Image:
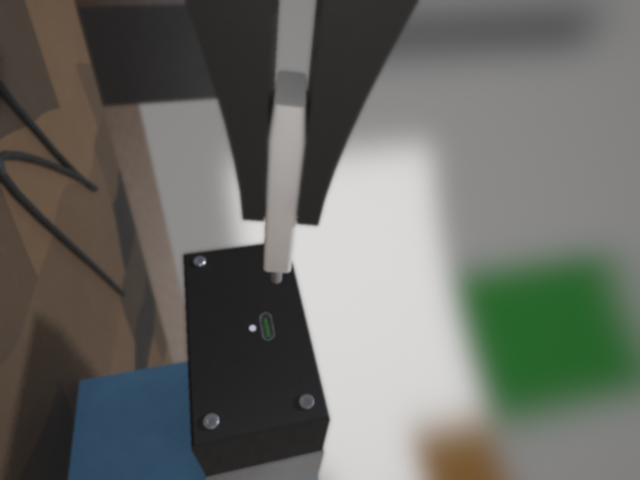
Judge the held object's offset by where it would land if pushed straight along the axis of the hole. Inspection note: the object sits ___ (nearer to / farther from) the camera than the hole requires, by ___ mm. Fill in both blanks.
Nearer to, 5.8 mm

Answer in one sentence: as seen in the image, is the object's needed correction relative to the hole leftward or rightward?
Its needed correction is leftward.

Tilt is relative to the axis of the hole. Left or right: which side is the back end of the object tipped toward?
Right

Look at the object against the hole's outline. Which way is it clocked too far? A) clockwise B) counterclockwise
A

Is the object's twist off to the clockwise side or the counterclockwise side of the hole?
clockwise
